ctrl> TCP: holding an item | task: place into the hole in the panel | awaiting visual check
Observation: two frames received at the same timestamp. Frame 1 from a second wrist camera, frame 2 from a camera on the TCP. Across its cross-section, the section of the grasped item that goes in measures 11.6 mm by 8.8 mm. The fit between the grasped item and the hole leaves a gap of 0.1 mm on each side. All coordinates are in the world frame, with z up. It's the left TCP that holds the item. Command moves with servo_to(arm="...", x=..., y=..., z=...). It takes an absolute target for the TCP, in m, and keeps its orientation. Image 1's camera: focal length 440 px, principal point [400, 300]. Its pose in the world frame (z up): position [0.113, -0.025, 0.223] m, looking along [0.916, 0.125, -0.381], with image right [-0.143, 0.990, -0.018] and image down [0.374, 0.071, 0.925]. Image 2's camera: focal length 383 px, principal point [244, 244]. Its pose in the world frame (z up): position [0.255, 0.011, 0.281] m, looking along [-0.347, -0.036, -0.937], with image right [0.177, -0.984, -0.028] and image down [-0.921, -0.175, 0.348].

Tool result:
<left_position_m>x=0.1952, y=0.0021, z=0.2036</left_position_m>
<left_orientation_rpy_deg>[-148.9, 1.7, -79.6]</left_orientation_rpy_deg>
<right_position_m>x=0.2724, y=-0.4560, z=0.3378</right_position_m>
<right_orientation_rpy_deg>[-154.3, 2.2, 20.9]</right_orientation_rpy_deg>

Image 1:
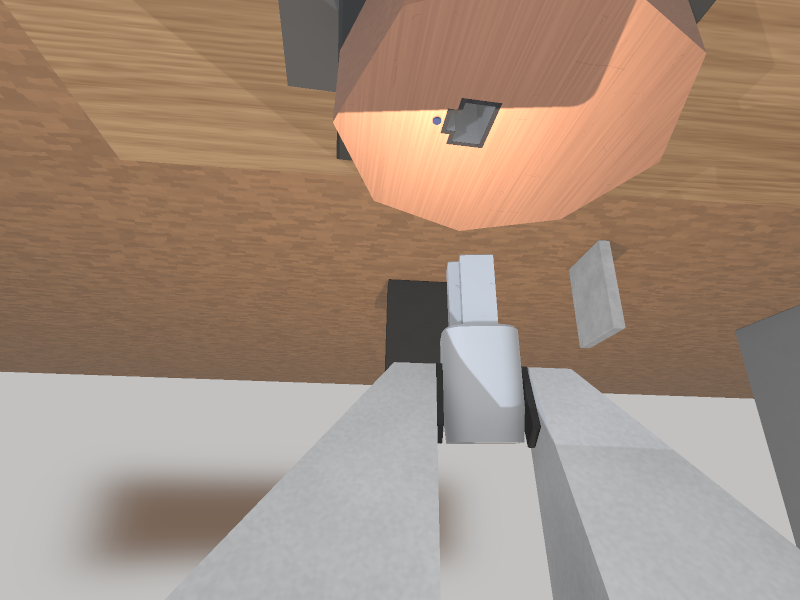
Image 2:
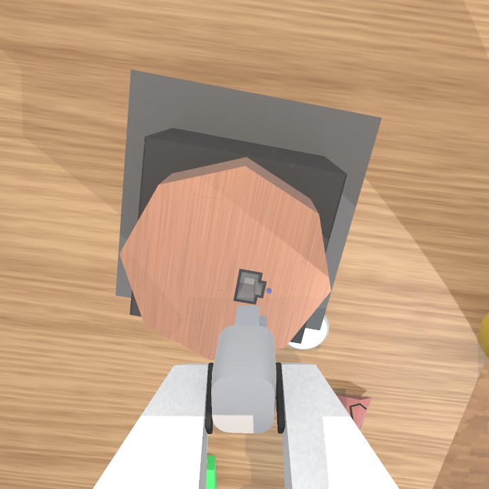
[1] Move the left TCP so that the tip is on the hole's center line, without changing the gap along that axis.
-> servo_to(arm="left", x=0.1901, y=0.0020, z=0.2036)

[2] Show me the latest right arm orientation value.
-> [-154.3, 2.2, 20.9]

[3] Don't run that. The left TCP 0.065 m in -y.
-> servo_to(arm="left", x=0.1952, y=-0.0629, z=0.2036)
